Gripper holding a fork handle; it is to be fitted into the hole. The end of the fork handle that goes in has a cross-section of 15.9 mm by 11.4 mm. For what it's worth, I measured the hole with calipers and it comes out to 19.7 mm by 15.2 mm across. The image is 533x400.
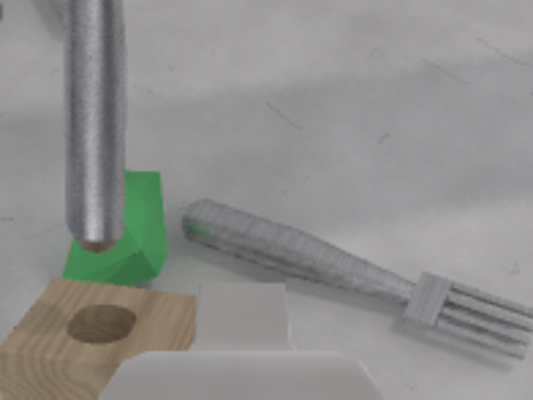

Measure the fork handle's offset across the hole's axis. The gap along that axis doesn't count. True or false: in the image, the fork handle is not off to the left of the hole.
False
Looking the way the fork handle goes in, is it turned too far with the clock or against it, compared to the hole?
Against it
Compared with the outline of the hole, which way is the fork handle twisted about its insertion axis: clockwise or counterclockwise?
It's twisted counterclockwise.
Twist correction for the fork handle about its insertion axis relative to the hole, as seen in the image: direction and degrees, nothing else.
clockwise 31°
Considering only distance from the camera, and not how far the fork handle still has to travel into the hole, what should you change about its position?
Move it farther from the camera
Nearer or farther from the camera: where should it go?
farther
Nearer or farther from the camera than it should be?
nearer
